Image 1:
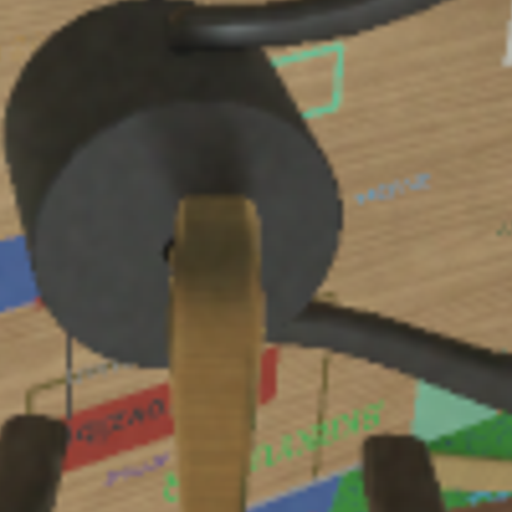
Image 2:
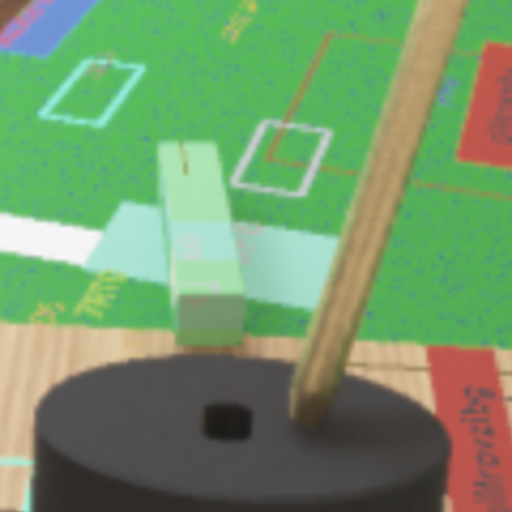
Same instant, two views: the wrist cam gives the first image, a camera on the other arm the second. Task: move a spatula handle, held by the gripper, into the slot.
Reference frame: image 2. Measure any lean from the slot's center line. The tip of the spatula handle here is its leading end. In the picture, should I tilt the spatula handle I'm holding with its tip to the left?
No

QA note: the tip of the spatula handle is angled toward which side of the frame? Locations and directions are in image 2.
Left

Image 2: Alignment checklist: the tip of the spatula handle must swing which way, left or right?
right

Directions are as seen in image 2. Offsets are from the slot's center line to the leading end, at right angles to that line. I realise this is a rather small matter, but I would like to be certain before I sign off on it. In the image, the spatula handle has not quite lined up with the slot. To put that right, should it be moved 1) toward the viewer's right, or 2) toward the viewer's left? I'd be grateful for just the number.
2

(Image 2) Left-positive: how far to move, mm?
9 mm

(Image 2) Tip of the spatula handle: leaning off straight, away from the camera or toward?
Toward

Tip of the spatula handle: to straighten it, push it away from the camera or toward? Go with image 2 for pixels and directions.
Away
